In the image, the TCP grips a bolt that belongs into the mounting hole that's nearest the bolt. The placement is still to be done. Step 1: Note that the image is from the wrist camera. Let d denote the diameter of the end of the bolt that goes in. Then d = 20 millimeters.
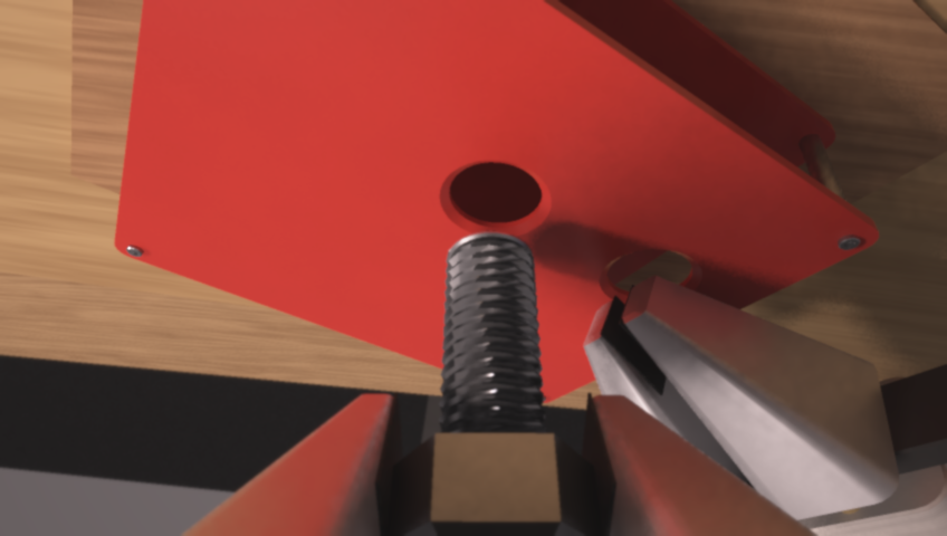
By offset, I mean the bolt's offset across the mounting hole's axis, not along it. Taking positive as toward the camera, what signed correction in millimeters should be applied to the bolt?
+8.2 mm
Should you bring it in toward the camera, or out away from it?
In toward the camera
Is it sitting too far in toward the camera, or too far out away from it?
Too far out away from it
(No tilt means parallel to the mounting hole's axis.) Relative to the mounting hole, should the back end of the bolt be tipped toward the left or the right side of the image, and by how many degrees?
Toward the left side, 5.1 degrees
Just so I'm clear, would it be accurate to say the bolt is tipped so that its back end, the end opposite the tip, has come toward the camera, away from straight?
Yes
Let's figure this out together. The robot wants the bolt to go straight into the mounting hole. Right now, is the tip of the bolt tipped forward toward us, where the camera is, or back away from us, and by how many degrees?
Back away from us, 1.7 degrees.
